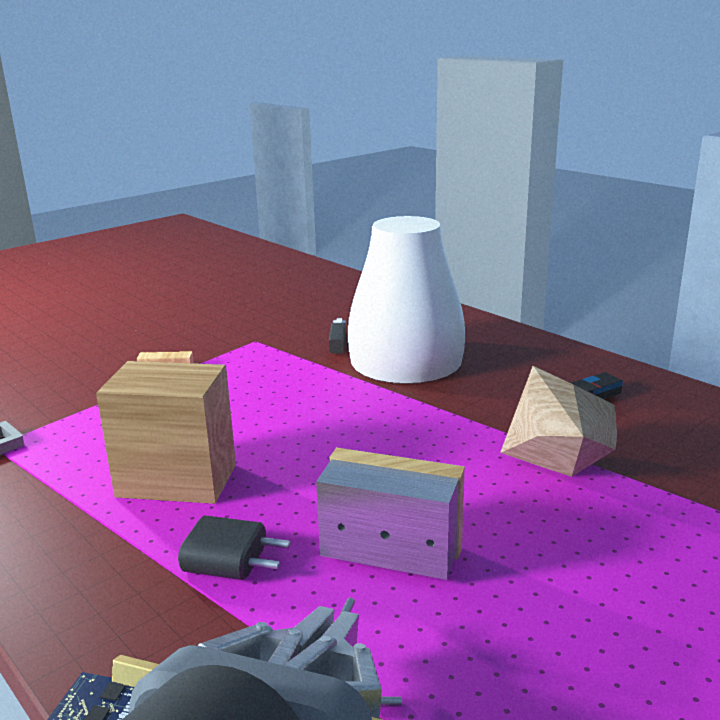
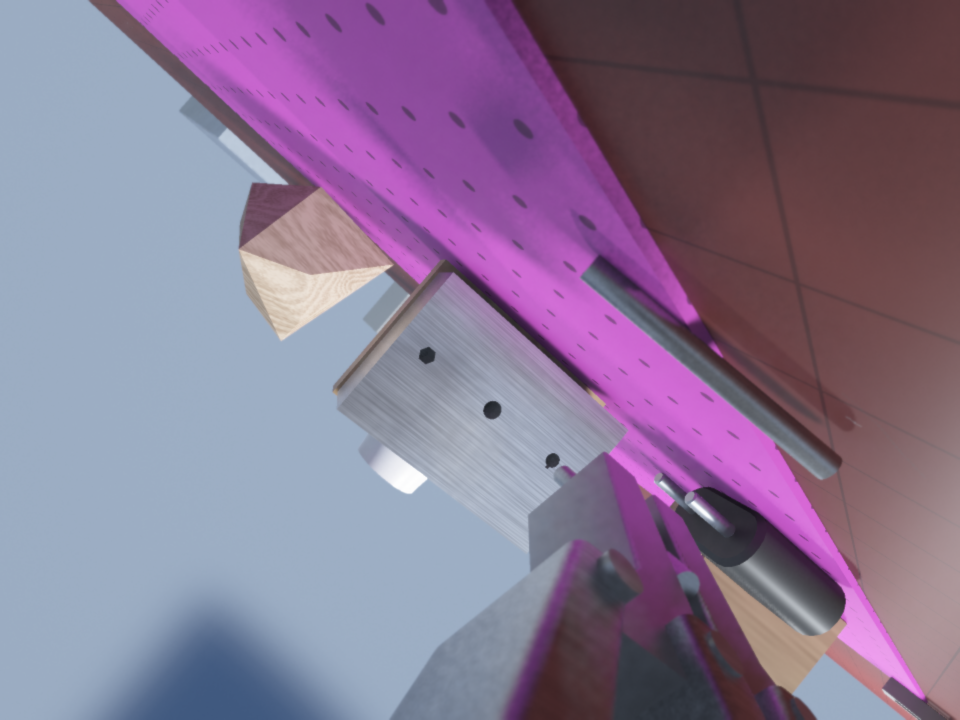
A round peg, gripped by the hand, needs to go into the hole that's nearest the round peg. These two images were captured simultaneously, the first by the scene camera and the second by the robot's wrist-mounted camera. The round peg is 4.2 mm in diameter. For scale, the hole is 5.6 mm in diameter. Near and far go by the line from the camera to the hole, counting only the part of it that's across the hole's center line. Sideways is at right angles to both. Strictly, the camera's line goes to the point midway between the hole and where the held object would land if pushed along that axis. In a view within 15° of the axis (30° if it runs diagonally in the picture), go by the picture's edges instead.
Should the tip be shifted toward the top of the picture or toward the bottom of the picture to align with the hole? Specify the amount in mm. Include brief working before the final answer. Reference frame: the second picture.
Tip at (563, 475), hole at (492, 410)
Gap along the axis ≈ 55.7 mm
Pushed straight in, it lands at (493, 411)
Its miss has a component of 1.9 px toward the bottom of the picture
Scale that way ≈ 3.32 px/mm
Offset = 1.9 / 3.32 = 0.6 mm
Answer: 0.6 mm up
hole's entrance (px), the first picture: (385, 534)
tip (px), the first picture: (351, 601)
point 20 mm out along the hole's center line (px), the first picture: (374, 557)
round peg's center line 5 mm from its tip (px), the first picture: (347, 607)
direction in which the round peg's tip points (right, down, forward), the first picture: [0.31, -0.40, 0.86]
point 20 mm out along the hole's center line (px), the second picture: (511, 427)
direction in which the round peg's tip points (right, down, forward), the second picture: [-0.23, -0.14, 0.96]
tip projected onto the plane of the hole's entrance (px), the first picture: (383, 534)
